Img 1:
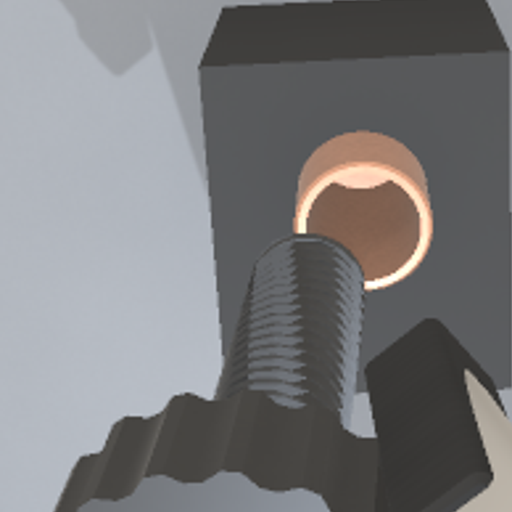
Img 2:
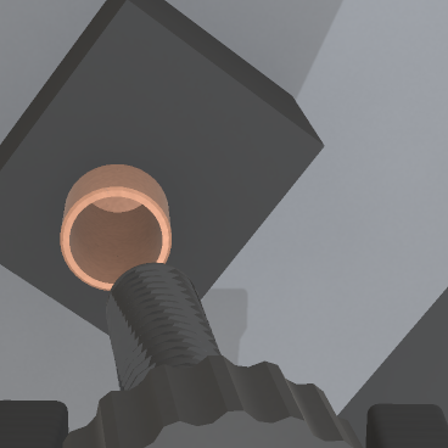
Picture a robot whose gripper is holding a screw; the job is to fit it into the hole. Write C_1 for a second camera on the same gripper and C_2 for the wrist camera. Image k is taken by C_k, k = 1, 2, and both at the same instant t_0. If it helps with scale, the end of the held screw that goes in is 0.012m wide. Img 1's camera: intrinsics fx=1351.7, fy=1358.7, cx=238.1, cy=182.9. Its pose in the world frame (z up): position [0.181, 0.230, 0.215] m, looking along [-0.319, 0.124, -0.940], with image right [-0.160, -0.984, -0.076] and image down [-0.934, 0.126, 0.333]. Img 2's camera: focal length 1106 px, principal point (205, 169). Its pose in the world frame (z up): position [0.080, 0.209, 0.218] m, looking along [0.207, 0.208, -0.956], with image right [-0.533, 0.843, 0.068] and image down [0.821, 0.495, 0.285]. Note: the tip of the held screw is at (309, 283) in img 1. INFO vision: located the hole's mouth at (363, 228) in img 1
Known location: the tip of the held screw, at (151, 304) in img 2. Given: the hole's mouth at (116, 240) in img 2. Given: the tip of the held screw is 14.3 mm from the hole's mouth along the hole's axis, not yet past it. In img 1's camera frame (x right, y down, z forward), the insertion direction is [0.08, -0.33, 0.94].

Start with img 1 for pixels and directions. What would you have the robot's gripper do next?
Tilt the screw's back end 4° right and 3° closer to the camera, pivoting on its tip. Move the screw 5.6 mm right. Then push it straight in.
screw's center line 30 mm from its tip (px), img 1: (273, 451)
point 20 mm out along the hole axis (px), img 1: (365, 303)
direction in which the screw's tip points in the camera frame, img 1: [0.14, -0.38, 0.91]
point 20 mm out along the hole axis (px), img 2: (114, 298)
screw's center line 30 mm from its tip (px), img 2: (185, 423)
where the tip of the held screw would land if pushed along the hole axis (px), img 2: (149, 262)
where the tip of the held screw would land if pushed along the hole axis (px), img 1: (312, 231)
